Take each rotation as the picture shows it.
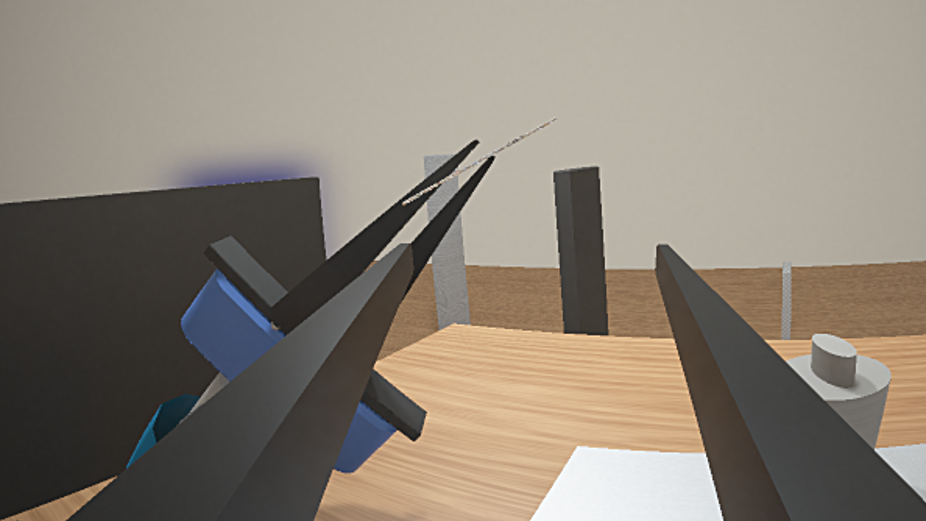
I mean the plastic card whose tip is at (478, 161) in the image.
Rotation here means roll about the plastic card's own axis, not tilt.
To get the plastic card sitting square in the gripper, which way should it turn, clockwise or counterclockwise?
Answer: counterclockwise
